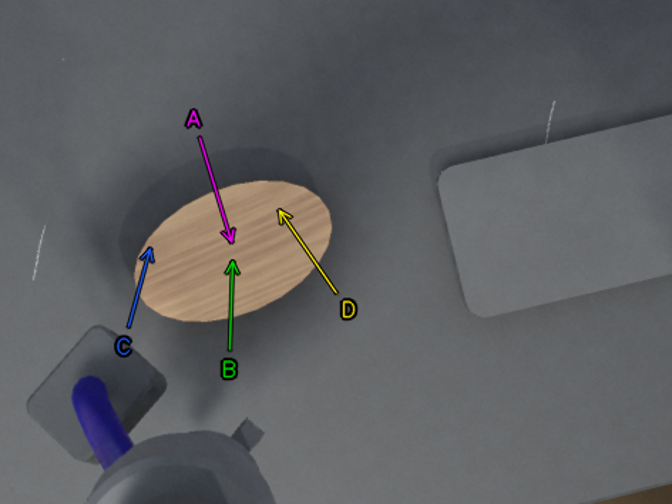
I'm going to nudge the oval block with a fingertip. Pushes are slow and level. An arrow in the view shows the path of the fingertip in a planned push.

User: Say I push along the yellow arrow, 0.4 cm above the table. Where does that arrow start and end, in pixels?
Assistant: From (336, 292) to (279, 210)

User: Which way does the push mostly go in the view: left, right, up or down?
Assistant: up

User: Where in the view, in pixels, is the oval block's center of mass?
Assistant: (233, 251)

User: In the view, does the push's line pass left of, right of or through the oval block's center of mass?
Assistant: Right of it

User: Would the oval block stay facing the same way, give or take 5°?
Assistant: No
